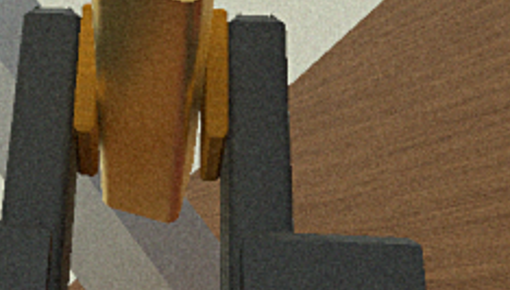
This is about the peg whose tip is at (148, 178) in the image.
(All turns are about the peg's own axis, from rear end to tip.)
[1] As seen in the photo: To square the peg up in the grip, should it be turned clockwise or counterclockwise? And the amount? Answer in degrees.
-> counterclockwise, 14 deg
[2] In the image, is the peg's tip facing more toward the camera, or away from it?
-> away
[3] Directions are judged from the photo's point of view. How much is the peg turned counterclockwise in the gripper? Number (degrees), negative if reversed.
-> -14
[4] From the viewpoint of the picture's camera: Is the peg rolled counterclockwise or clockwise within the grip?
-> clockwise
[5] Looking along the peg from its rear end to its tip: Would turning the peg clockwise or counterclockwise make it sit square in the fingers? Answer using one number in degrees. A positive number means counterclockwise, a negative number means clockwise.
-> 14
